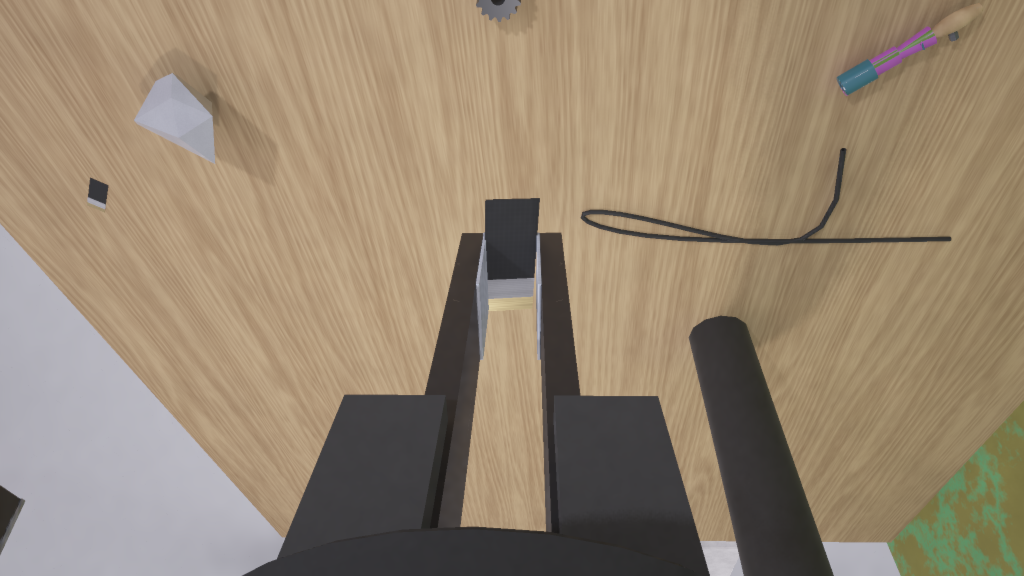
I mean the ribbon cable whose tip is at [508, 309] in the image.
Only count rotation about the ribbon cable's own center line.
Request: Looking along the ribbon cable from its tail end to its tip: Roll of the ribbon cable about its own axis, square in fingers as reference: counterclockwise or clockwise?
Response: Counterclockwise
